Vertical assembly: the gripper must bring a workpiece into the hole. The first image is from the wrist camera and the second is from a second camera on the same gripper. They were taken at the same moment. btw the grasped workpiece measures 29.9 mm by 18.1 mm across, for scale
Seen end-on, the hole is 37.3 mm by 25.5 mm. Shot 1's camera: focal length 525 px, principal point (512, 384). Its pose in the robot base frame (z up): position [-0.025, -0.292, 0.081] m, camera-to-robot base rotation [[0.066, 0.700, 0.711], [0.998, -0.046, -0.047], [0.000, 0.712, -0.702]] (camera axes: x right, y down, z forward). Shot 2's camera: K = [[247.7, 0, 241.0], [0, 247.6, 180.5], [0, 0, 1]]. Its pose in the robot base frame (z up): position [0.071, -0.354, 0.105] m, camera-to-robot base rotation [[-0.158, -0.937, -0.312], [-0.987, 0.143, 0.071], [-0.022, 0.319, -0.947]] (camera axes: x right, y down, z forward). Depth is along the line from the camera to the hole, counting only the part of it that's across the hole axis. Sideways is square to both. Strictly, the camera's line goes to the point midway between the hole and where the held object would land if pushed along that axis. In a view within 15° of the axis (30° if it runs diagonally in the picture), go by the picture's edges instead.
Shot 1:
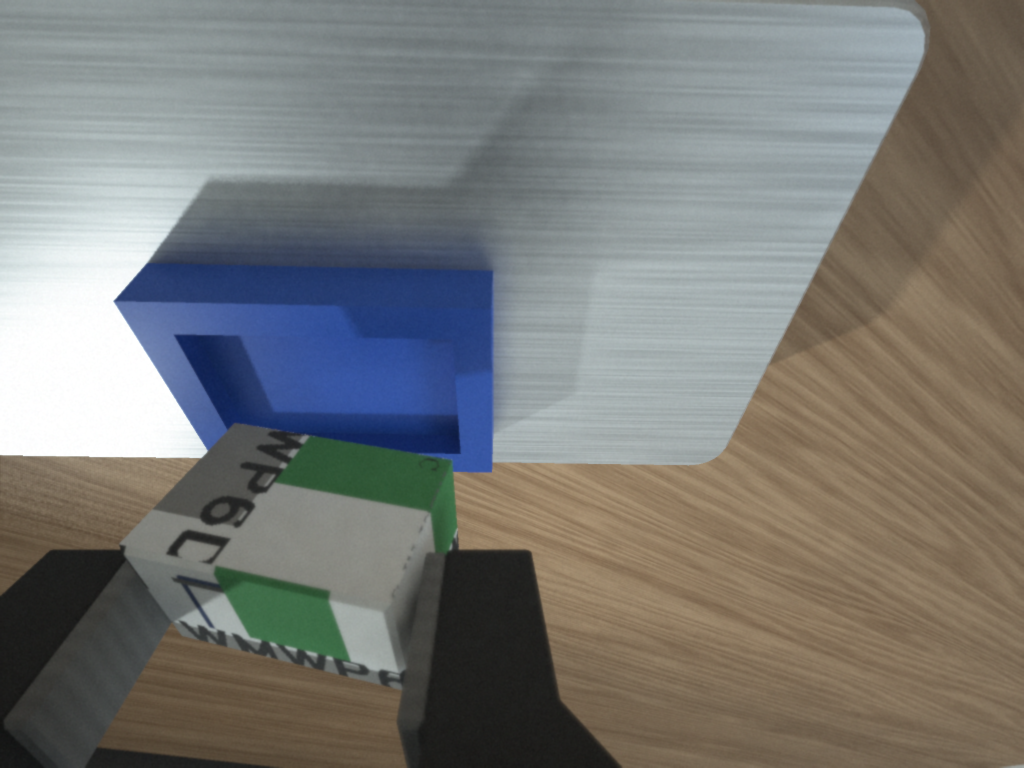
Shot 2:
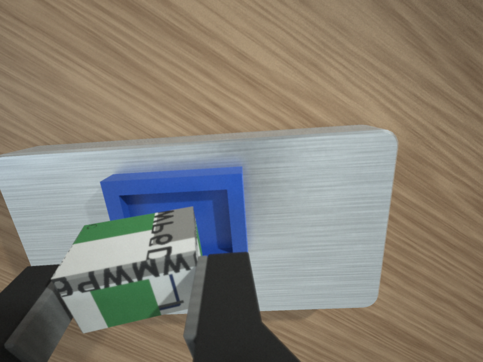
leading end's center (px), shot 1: (353, 485)
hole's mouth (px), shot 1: (334, 401)
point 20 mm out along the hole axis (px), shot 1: (295, 518)
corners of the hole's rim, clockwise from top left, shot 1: (173, 334), (452, 339), (460, 453), (239, 450)
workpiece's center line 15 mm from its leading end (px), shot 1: (296, 580)
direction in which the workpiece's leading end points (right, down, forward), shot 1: [0.21, -0.59, 0.78]
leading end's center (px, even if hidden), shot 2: (148, 239)
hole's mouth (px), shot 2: (178, 225)
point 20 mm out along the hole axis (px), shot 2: (159, 261)
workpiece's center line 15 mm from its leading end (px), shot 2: (140, 276)
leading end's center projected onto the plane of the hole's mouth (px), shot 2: (162, 219)
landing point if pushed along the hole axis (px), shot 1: (371, 414)

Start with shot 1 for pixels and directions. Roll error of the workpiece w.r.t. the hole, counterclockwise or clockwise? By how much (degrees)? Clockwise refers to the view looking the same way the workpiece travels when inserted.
counterclockwise, 1 degree

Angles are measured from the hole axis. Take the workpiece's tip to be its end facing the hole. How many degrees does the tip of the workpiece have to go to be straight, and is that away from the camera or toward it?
3°, toward the camera

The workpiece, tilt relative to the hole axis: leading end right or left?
right

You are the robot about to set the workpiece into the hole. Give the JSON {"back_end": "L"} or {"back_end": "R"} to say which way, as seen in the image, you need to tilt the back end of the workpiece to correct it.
{"back_end": "R"}

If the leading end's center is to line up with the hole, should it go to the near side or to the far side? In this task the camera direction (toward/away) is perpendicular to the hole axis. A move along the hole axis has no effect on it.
near side

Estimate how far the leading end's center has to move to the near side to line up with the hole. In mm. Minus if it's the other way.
0.9

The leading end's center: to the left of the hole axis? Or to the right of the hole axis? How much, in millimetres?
right, 5.9 mm
